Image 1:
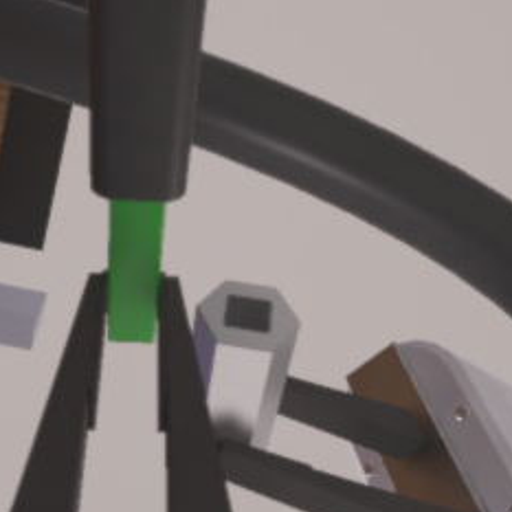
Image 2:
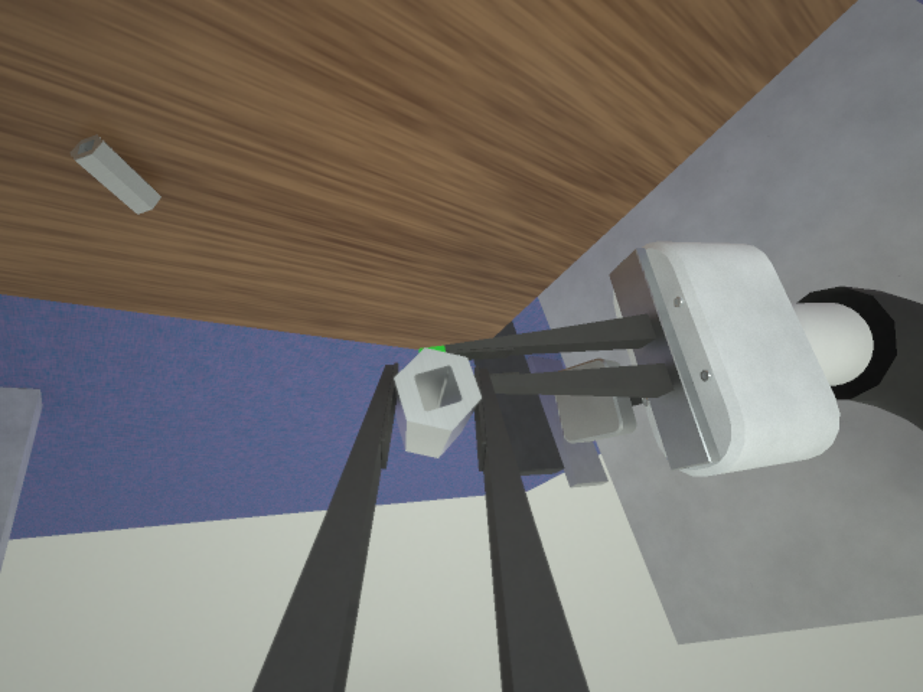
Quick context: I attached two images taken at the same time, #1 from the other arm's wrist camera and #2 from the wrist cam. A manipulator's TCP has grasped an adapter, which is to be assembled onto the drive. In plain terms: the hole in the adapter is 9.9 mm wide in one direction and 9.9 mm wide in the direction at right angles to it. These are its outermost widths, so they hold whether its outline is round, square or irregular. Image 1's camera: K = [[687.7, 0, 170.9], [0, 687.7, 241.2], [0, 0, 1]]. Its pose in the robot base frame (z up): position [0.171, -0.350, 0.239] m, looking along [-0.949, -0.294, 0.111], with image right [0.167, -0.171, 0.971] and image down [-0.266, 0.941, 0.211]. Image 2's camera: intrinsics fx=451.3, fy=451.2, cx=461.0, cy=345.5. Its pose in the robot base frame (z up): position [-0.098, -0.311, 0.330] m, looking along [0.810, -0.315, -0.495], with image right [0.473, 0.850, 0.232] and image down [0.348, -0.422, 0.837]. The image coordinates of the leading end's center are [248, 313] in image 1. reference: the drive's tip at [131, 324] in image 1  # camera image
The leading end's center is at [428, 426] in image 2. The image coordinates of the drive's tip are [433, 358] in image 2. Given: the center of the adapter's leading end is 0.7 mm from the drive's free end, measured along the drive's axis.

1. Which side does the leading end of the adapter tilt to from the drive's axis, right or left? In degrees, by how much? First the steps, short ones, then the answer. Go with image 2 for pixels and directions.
Leading end at [428, 426]
30 mm back along its center line: [434, 403]
If it were straight, that would be at [428, 404]
The difference has a component of 6.1 px right
At about 3.57 px/mm, that's 6.1 / 3.57 = 1.7 mm
Its tail end leans asin(1.7 / 30) = 3° that way, so its leading end points left
=> left, 3 degrees
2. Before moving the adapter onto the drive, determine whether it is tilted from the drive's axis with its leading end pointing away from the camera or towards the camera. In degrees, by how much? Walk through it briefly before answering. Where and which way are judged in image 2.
If it were straight, the adapter would be seen about 12° from end-on
It's seen about 12° from end-on
Its tail end leans 12 - 12 = 0°
=> 0 degrees
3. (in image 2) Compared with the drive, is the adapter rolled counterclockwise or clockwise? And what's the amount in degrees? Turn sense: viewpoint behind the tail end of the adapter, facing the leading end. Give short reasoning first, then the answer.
Across its leading end, its midline runs from [400, 435] to [455, 418]
Matched to the drive, that would run from [399, 430] to [456, 422]
So it's rolled about 10° counterclockwise
=> counterclockwise, 10 degrees
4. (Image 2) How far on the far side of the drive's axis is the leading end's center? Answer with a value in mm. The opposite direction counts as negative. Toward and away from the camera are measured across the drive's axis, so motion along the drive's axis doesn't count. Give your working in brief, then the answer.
Image 2: leading end at [428, 426], drive at [433, 358]
Image 1: leading end at [248, 313], drive at [131, 324]
Let g be the gap along the axis, d the offset away from image 2's camera, and s the offset to the right in image 2
s ≈ -1.6 mm
In image 2 it looks -23.2 mm out along the axis: 0.35 g + 0.94 d + 0.01 s = -23.2
In image 1 it looks -3.4 mm out along the axis: 0.65 g + 0.1 d + 0.75 s = -3.4
Solving: g = 0.4 mm, d = -24.8 mm
=> -24.8
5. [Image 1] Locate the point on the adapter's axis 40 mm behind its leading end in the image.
[226, 426]
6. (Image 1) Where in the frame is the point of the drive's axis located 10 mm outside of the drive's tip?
[130, 355]
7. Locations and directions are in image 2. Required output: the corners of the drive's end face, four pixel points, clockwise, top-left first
[418, 348], [444, 345], [448, 369], [422, 372]
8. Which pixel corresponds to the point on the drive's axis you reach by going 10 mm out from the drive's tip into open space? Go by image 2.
[433, 348]
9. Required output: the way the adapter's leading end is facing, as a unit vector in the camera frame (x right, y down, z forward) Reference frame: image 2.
[-0.12, 0.38, 0.92]
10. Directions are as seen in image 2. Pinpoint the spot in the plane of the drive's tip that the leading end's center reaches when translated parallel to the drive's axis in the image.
[428, 427]
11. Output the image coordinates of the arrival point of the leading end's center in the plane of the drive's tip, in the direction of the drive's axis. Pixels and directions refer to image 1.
[248, 310]
